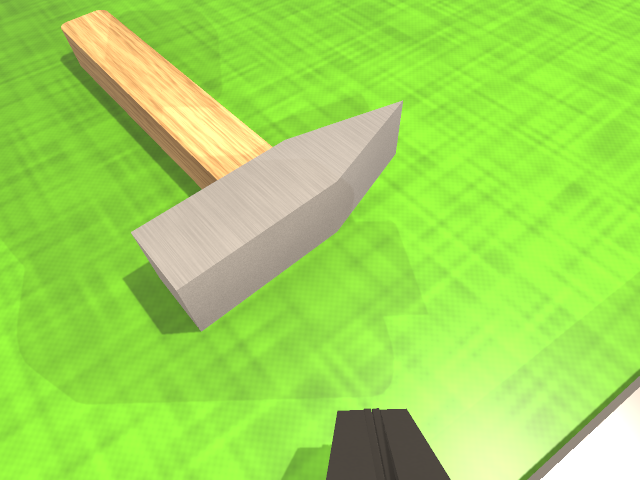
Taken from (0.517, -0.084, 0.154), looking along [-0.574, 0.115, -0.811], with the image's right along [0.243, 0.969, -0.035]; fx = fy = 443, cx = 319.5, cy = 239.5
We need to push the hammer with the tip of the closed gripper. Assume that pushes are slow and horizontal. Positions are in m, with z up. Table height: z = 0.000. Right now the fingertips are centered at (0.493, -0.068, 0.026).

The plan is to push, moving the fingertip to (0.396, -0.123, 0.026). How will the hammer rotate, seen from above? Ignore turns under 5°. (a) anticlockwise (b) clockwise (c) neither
b

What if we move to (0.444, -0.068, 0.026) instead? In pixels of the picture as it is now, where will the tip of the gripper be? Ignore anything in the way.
(326, 283)

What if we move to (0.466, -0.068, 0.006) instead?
(343, 366)

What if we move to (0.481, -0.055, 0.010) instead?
(397, 397)

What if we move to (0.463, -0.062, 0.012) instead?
(357, 348)

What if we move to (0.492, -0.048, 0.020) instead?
(436, 418)
